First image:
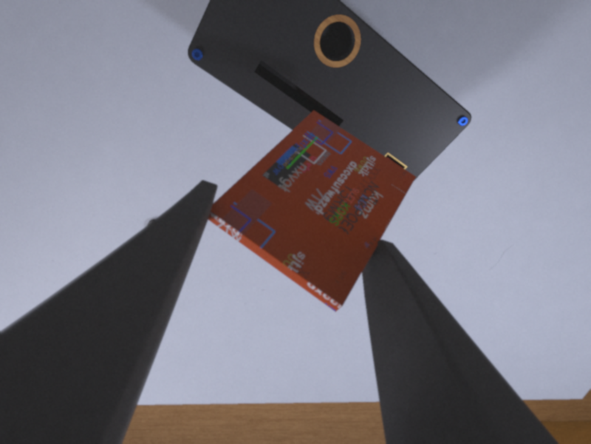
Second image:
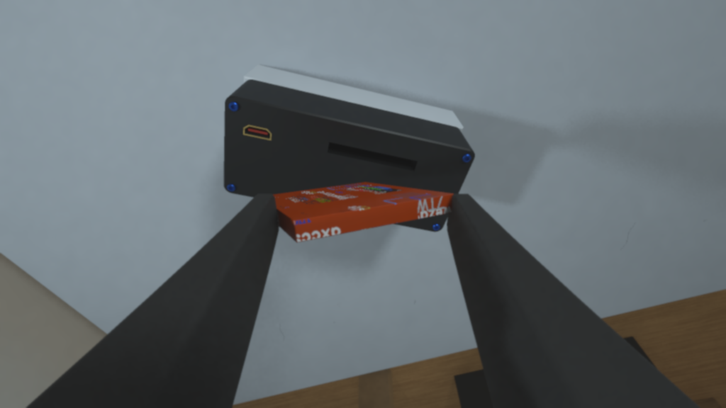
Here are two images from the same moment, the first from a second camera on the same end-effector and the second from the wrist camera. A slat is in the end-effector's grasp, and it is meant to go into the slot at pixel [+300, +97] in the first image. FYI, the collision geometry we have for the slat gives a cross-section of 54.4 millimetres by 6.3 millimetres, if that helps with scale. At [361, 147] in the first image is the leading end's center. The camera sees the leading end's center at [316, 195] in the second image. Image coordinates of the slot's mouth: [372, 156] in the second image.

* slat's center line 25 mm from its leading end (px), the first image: [336, 179]
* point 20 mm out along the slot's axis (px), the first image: [301, 106]
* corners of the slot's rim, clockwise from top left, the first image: [260, 59], [344, 120], [336, 130], [254, 72]
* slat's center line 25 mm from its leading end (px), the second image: [332, 200]
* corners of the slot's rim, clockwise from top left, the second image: [329, 142], [417, 161], [414, 171], [327, 152]
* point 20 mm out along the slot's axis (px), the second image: [373, 172]
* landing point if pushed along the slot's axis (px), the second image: [324, 155]
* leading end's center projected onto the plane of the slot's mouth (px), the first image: [348, 118]

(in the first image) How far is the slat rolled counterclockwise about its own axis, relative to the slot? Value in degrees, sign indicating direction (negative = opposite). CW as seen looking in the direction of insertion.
13

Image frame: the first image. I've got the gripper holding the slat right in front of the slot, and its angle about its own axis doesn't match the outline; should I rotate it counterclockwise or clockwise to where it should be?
Rotate it 13° clockwise.

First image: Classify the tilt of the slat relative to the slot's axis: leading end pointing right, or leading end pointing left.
right

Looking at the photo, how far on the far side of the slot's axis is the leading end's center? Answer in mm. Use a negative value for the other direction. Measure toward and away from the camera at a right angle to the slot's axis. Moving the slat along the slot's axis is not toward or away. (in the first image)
19

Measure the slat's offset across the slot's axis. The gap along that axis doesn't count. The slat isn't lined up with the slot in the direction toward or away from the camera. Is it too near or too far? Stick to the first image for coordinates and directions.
Too far

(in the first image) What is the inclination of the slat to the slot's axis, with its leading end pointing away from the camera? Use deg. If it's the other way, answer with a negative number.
-4

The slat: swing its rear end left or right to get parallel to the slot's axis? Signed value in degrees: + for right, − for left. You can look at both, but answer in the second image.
-21
